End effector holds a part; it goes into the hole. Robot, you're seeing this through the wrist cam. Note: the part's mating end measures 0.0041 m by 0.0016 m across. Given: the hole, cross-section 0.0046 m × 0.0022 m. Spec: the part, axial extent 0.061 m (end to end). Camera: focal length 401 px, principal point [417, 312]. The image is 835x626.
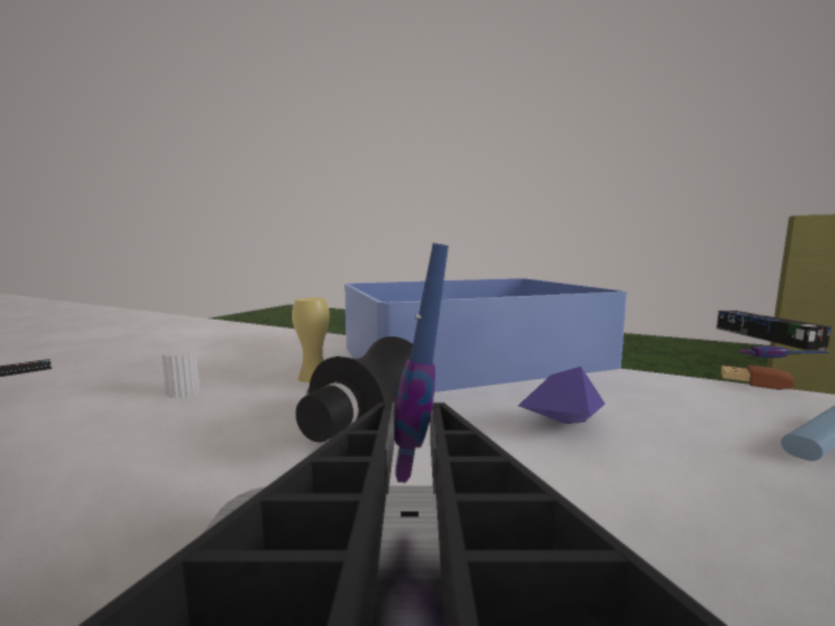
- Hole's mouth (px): [409, 514]
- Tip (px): [401, 481]
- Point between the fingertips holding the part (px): [412, 420]
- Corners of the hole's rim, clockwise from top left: [400, 511], [418, 511], [418, 517], [400, 517]
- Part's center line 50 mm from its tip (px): [433, 288]
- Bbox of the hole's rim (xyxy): [400, 511, 418, 517]
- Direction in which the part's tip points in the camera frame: [-0.16, 0.99, 0.06]
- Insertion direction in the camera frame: [0.00, 0.99, 0.16]
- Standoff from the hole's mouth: 7.7 mm
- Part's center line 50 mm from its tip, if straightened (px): [400, 287]
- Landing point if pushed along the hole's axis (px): [401, 509]
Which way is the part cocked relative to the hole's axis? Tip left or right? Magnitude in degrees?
Left, 9°
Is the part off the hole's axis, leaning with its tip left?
Yes
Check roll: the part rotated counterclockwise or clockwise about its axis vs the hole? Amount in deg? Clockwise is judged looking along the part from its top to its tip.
Hard to tell from this view: probably between 1° counterclockwise and 31° counterclockwise. I'd look again from closer, or from another side.
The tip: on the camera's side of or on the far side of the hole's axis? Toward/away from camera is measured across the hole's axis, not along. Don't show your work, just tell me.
Far side
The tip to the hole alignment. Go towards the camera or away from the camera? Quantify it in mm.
Towards, 1.9 mm
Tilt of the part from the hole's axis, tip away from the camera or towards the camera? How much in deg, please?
Towards, 6°
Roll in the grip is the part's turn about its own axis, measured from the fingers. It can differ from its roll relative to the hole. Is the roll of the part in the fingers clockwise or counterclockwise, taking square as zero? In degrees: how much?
Unclear from this view: probably between 12° clockwise and 17° counterclockwise. A closer look or another angle would help.
